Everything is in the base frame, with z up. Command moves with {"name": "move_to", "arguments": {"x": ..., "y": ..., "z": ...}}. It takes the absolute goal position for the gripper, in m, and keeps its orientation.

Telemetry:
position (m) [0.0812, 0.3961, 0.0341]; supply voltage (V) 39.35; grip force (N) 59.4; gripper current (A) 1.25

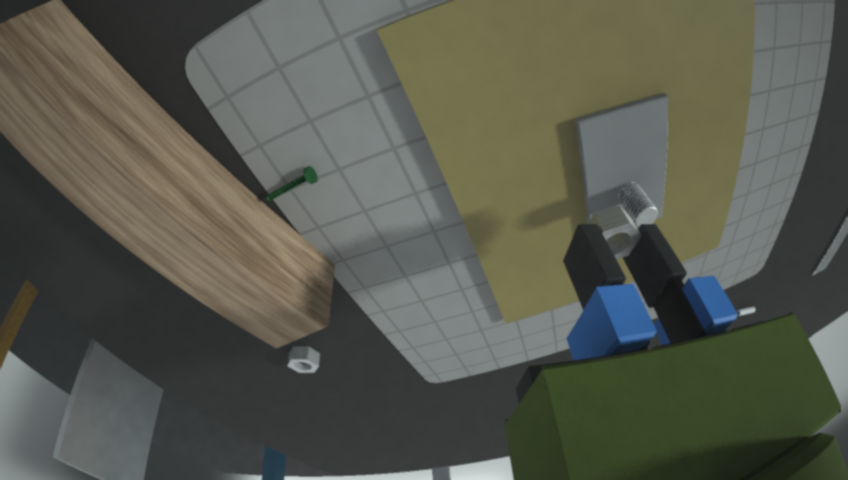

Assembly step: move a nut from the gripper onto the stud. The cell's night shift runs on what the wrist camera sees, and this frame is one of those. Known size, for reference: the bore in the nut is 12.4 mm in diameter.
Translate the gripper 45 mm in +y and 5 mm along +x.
{"name": "move_to", "arguments": {"x": 0.0862, "y": 0.4411, "z": 0.0341}}
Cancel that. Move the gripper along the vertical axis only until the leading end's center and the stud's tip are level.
{"name": "move_to", "arguments": {"x": 0.0812, "y": 0.3961, "z": 0.0325}}
